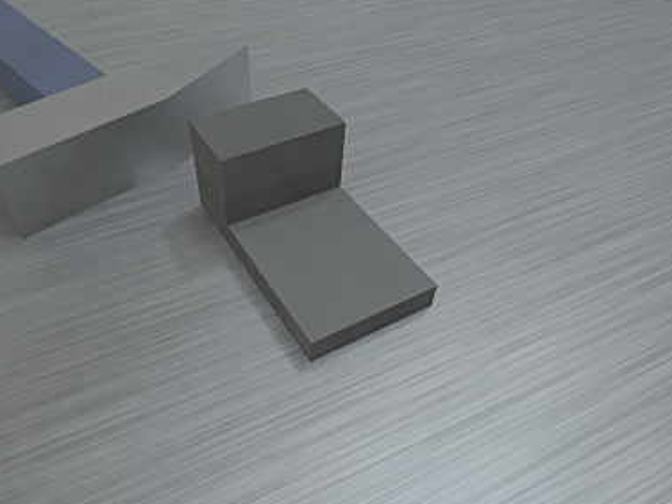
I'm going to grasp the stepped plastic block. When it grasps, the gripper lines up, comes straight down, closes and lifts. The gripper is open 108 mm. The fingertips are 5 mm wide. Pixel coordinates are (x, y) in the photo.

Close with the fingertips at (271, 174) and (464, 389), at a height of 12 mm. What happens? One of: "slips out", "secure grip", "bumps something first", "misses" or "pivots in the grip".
bumps something first
